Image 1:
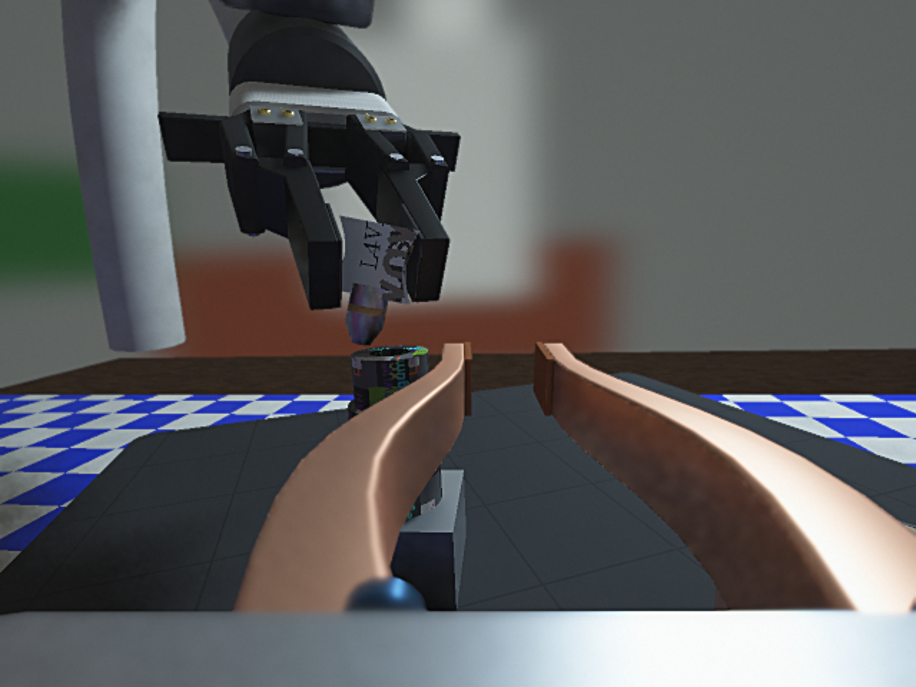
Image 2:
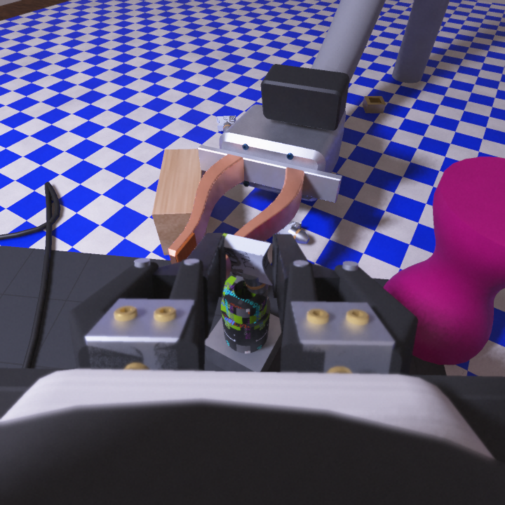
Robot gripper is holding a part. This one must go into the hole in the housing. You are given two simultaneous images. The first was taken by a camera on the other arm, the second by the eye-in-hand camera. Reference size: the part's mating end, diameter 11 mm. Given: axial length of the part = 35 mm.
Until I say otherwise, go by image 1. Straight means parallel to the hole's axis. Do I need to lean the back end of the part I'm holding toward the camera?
Yes.
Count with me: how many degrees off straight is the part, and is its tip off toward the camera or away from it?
2 degrees, toward the camera.
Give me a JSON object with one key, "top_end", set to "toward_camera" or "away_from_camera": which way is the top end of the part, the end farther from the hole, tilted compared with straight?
{"top_end": "away_from_camera"}
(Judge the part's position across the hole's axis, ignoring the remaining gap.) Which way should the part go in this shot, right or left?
It should go right.
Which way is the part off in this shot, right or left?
It's off to the left.
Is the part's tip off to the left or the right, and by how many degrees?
The left, 14°
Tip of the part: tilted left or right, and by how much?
Left by 14°
